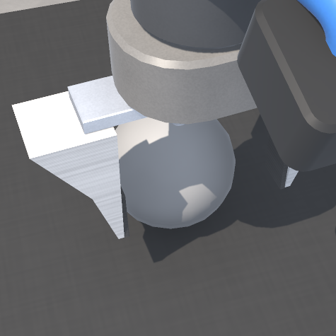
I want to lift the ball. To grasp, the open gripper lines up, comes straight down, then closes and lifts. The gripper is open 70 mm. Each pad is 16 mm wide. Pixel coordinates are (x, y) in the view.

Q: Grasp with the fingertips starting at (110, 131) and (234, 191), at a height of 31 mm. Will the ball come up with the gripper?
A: Yes
